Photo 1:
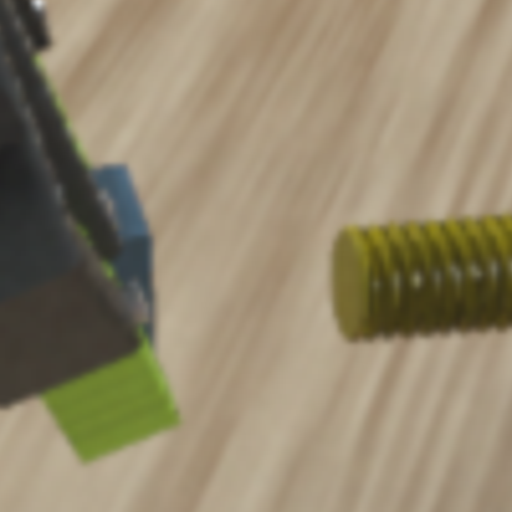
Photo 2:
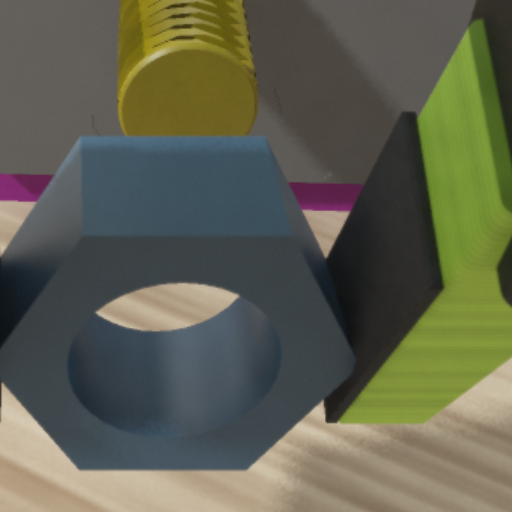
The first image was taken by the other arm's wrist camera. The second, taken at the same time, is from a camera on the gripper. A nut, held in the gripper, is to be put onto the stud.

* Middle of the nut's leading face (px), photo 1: [132, 277]
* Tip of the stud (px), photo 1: [344, 285]
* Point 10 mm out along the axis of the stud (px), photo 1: [269, 291]
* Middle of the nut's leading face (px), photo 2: [161, 260]
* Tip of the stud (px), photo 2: [188, 110]
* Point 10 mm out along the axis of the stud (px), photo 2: [191, 161]
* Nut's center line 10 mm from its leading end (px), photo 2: [170, 335]
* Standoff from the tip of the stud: 27.6 mm
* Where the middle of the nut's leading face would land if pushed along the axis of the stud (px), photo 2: [157, 100]
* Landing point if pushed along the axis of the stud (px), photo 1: [339, 262]
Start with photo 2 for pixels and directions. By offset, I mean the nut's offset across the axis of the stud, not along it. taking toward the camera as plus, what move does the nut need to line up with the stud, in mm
-1.5 mm
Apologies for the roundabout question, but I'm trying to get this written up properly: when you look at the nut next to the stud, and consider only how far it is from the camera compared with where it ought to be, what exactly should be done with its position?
Move it farther from the camera
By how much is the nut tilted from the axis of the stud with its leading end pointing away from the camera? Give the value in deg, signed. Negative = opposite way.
+0.8
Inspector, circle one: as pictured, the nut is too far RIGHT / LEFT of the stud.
Left
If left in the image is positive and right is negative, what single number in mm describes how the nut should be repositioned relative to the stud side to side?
-3.2 mm
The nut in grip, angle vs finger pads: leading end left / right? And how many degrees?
0.0°
